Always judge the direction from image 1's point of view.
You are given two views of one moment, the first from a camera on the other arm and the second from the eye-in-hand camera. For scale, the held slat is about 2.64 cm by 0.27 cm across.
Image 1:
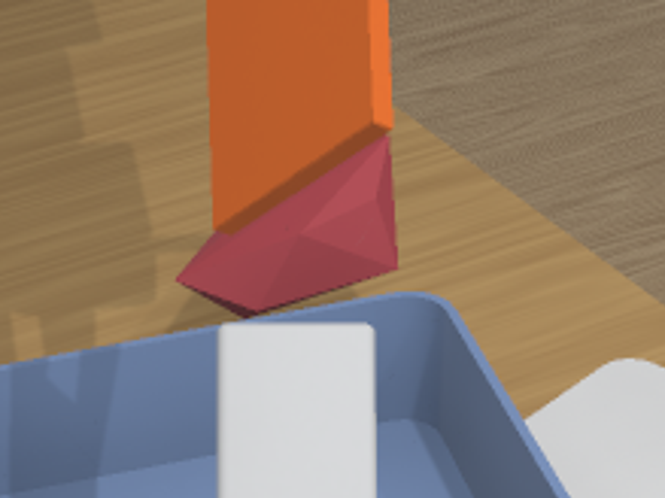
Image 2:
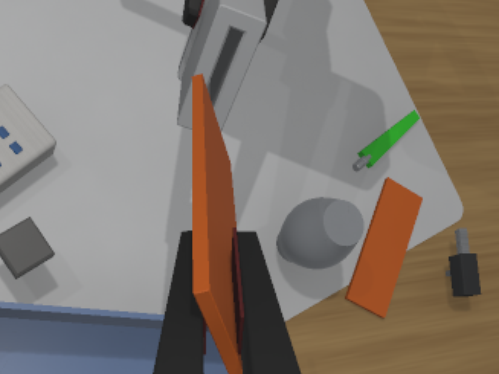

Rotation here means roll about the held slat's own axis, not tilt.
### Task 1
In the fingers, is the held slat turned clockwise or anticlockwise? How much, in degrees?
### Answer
clockwise, 18 degrees
